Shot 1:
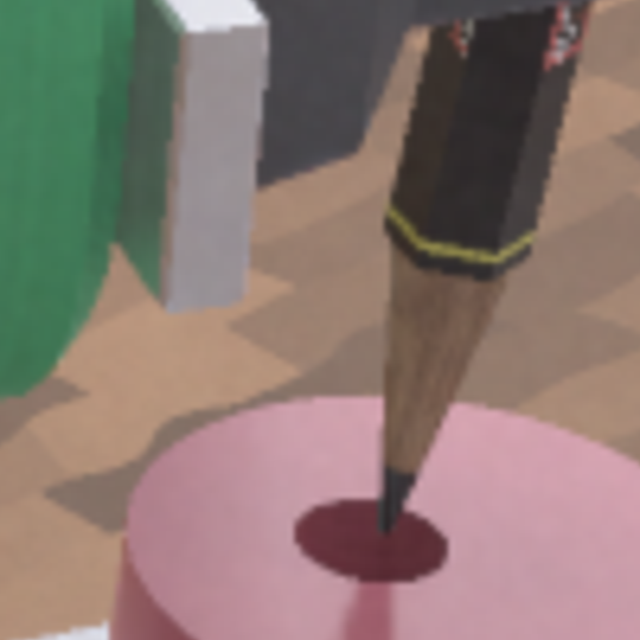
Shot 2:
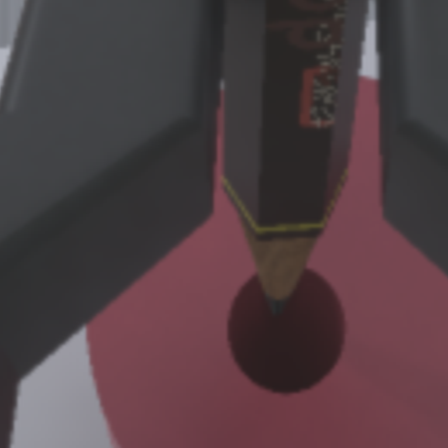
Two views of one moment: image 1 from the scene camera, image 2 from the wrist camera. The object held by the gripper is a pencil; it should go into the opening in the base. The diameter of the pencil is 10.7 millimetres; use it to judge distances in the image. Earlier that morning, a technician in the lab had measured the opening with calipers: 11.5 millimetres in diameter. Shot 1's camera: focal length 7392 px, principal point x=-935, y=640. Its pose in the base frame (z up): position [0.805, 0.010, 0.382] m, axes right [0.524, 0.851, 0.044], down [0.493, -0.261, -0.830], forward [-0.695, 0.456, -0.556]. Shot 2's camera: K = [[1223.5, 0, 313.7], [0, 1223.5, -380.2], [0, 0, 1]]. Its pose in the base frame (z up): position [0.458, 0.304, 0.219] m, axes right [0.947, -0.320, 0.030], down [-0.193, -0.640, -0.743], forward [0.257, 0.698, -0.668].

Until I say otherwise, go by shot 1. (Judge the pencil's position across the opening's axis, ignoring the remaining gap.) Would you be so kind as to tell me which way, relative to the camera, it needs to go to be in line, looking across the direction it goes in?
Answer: Toward the camera
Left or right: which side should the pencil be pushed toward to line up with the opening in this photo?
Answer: left
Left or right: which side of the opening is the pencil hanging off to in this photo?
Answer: right
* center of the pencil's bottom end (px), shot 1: x=385, y=530
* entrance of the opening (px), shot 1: x=371, y=541
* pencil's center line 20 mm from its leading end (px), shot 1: x=441, y=301
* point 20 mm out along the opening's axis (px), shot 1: x=410, y=310
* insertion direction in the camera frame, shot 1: [-0.04, 0.83, 0.56]
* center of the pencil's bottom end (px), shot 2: x=276, y=309
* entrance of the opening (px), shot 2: x=286, y=326
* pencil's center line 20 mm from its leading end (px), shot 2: x=283, y=211
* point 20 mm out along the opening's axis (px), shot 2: x=290, y=243
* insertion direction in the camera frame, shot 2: [-0.03, 0.74, 0.67]
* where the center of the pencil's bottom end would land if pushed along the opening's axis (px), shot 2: x=276, y=310
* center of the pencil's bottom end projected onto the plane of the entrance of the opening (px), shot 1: x=384, y=532
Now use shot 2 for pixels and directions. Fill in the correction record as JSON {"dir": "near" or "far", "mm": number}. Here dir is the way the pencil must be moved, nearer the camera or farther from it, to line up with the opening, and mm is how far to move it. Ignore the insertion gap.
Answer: {"dir": "near", "mm": 1.4}
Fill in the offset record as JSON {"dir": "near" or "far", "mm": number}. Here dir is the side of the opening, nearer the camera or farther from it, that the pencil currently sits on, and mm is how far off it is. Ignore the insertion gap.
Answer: {"dir": "far", "mm": 1.4}
